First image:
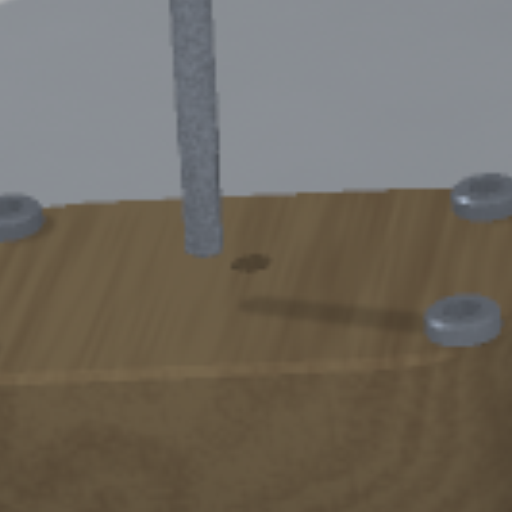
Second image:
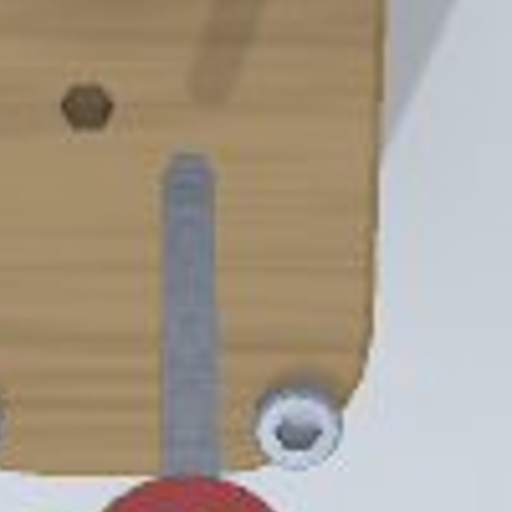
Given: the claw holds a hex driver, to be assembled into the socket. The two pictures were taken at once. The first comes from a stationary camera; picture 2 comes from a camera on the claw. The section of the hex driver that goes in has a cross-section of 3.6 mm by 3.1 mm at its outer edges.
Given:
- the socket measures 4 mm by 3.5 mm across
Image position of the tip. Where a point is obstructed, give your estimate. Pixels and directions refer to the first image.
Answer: (204, 250)
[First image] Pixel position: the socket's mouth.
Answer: (252, 263)
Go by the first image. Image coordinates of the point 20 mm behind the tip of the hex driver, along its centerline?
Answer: (193, 42)
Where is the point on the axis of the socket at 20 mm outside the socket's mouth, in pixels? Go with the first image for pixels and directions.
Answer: (224, 61)
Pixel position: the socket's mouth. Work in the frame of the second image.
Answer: (87, 107)
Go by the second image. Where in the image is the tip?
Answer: (188, 173)
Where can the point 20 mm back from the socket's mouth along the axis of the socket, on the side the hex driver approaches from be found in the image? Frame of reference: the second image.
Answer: (79, 239)
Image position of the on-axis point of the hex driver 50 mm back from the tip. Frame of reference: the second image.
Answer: (188, 500)
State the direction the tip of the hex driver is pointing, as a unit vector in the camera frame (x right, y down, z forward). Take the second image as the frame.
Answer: [0.00, -0.57, 0.82]
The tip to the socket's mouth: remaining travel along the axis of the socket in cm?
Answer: 0.49 cm
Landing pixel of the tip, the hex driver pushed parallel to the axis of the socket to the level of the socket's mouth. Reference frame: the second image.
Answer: (188, 142)
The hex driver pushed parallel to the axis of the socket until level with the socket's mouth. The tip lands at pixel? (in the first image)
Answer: (211, 299)
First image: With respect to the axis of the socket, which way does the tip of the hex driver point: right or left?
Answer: left
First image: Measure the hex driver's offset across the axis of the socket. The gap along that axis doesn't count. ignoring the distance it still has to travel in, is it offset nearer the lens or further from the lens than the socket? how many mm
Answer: nearer the lens, 6.4 mm
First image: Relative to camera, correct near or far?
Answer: Far
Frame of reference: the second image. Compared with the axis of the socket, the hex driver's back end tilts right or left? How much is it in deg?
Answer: left, 0.1°
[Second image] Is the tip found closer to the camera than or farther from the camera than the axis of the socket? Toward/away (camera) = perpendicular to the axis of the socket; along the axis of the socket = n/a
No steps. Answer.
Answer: farther
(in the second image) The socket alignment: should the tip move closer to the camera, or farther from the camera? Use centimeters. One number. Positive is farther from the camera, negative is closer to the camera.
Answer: -0.24
